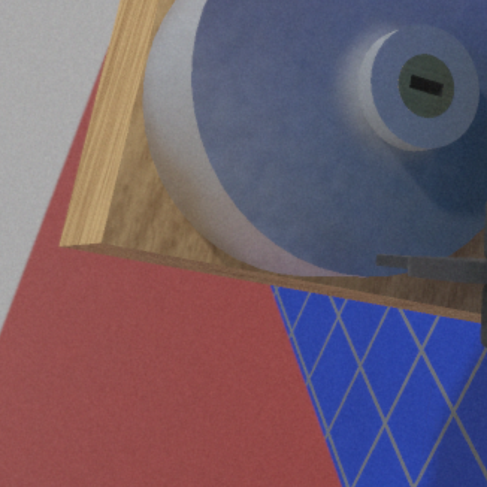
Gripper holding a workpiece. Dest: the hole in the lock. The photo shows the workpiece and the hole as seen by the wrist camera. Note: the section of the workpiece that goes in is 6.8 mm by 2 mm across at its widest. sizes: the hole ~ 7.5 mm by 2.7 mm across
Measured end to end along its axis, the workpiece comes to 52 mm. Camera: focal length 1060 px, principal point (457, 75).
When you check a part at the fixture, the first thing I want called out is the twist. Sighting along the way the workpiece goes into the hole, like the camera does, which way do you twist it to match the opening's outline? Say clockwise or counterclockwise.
clockwise

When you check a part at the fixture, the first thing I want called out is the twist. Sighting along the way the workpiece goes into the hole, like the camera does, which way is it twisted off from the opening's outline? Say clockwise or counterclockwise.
counterclockwise

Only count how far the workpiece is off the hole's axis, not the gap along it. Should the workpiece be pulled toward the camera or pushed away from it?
pushed

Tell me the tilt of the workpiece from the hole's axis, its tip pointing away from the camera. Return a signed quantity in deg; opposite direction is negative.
3

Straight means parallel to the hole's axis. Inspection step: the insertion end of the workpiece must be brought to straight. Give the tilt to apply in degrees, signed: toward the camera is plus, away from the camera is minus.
3°

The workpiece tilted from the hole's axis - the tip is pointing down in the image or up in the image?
Up

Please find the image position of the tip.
(385, 259)

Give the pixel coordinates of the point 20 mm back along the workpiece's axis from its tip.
(436, 264)

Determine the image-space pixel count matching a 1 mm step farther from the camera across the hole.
4.4

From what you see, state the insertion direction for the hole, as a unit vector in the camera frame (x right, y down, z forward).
[-0.53, 0.15, 0.84]

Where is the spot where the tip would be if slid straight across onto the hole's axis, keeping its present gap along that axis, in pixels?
(432, 84)

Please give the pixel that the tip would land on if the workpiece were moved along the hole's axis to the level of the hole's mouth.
(380, 259)
